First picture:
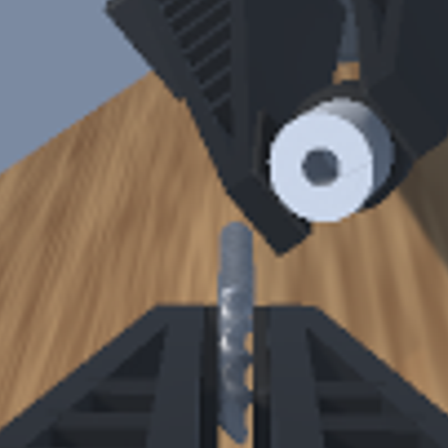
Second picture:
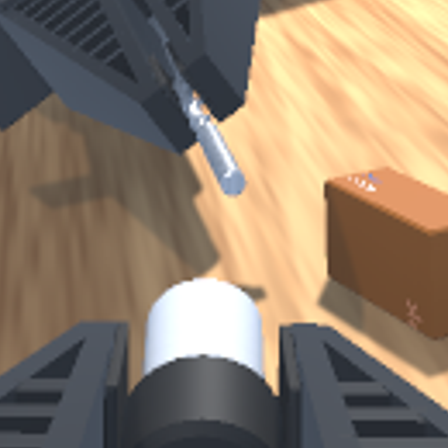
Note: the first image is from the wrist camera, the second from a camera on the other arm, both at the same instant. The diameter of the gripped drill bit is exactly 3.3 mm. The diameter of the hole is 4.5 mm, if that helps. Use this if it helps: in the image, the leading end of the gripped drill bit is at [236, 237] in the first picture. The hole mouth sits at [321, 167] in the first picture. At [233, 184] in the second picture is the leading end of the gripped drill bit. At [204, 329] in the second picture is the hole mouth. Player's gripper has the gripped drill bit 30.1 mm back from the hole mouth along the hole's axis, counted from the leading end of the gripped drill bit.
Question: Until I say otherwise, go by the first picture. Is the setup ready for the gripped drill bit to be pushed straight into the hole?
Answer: Not yet. Tilt the gripped drill bit's back end 14° to the left and 4° toward the top of the picture, pivoting on its leading end. Move the gripped drill bit 2.3 mm to the right and 2.4 mm toward the top of the picture. Then slide it straight in.
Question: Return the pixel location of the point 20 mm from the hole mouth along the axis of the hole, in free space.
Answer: [282, 196]
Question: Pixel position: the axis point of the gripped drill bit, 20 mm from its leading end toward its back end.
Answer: [236, 299]
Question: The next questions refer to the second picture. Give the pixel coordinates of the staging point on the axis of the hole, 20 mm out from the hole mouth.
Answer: [206, 224]
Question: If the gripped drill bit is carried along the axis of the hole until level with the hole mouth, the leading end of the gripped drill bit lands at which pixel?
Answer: [235, 334]
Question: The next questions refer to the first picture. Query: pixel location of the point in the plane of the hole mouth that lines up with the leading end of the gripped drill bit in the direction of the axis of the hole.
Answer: [301, 188]
